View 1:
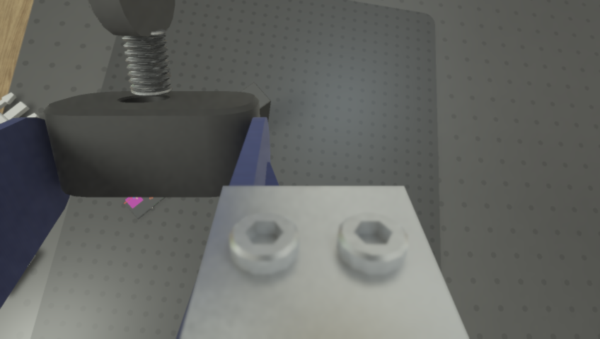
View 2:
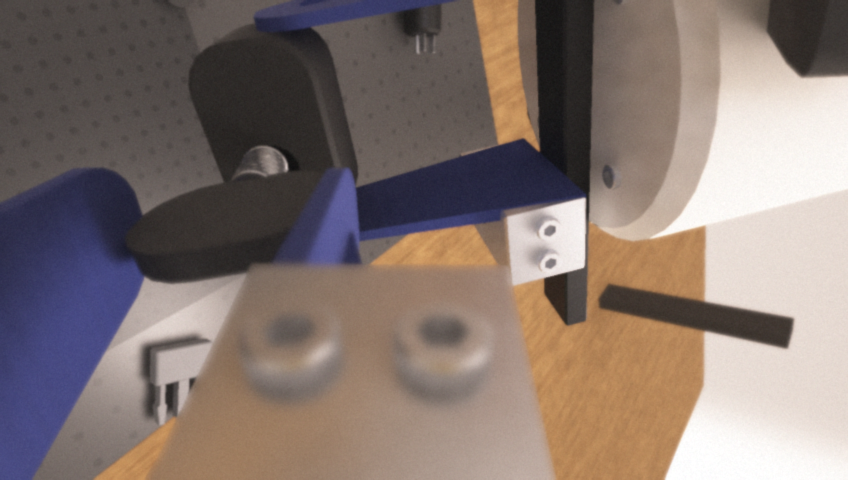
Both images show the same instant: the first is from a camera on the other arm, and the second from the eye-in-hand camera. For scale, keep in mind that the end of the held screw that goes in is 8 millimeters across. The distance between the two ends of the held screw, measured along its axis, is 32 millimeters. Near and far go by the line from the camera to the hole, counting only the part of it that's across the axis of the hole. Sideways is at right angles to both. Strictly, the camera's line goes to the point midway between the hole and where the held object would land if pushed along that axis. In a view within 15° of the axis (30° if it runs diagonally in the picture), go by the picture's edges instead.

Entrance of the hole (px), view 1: (144, 98)
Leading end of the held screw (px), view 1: (152, 91)
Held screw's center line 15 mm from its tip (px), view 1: (140, 9)
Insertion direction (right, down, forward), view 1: [0.00, 0.94, 0.34]
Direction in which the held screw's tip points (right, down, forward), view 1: [-0.03, 0.90, 0.44]
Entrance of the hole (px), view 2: (274, 169)
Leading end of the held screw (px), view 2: (265, 165)
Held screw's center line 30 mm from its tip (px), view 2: (225, 254)
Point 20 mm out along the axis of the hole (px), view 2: (240, 227)
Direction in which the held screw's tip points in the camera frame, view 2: [-0.08, -0.49, 0.87]
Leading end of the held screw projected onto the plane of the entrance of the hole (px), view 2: (267, 162)
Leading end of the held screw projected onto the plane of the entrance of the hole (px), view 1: (153, 97)
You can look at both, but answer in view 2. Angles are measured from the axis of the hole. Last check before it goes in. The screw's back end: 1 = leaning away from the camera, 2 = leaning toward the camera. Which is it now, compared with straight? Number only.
2
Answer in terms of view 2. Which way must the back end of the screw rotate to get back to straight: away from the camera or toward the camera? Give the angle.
Away from the camera, 5.4°
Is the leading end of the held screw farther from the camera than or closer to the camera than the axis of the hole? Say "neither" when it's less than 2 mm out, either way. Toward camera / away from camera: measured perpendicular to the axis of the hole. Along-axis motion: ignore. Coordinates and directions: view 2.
neither
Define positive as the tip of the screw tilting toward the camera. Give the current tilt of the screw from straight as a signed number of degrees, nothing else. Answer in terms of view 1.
-6.1
